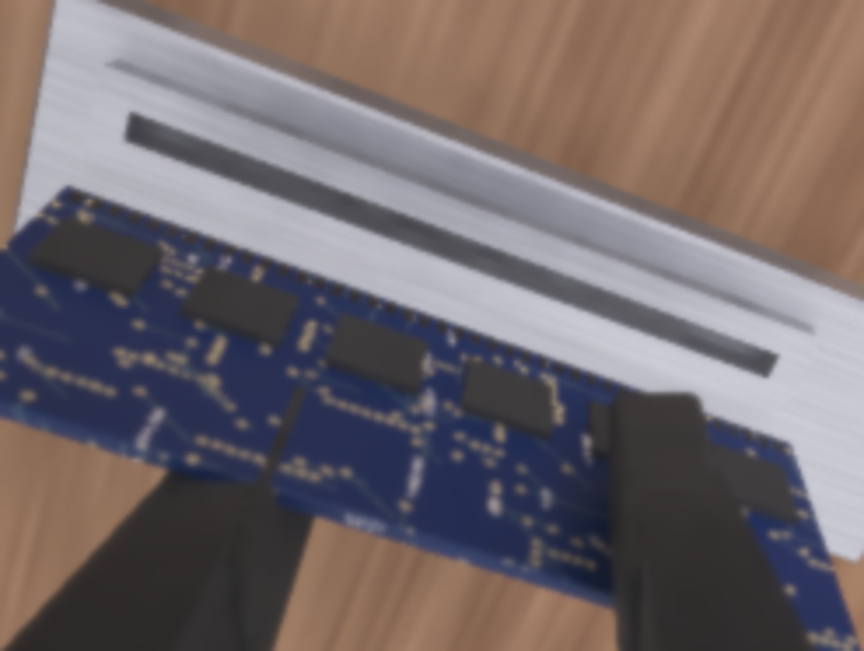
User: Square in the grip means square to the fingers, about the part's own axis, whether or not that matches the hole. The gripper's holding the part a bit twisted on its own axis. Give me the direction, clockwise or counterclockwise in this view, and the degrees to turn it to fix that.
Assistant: Counterclockwise, 20°
